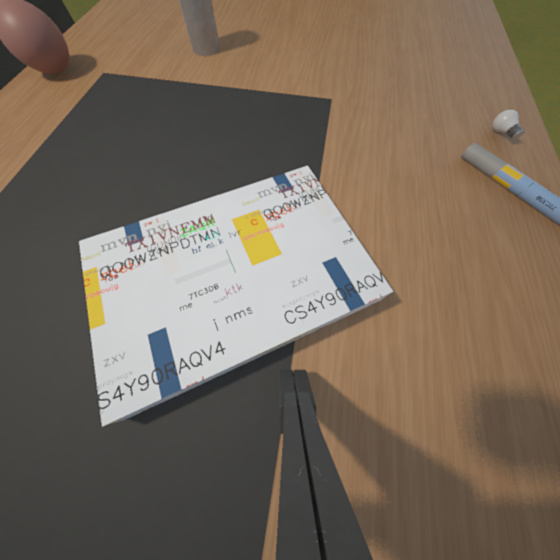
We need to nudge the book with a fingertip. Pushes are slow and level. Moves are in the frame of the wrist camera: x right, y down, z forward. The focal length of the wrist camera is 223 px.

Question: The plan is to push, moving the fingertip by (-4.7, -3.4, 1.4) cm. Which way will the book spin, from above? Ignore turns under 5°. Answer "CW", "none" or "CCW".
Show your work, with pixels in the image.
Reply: The push goes from (293, 380) to (230, 328).
In the image, it goes mostly left.
The center of mass is at (232, 271).
The push's line passes below the center of mass.
Pushing left, below the center of mass, turns it clockwise.
Answer: CW
